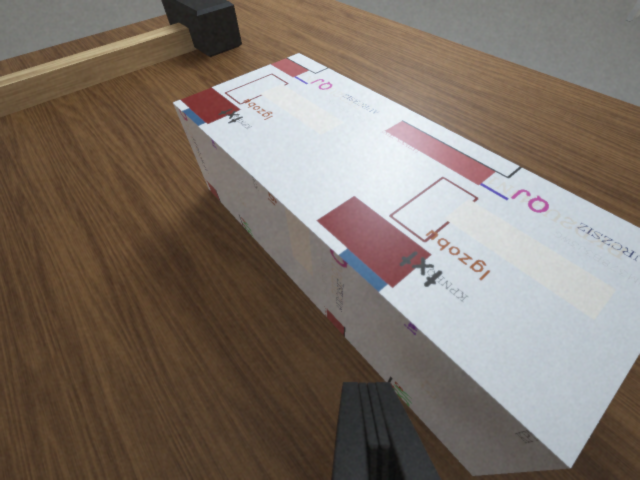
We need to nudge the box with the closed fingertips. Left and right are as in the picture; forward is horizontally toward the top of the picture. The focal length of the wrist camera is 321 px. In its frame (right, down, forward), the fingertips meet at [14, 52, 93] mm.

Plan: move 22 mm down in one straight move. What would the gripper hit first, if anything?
Nothing

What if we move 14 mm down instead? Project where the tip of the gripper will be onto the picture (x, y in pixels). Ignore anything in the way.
[363, 427]

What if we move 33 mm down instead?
[359, 434]

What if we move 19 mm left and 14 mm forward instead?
[304, 371]

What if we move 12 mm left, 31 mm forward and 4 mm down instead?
[323, 324]

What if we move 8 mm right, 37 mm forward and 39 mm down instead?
[370, 340]

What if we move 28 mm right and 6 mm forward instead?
[458, 396]

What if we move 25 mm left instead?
[281, 420]
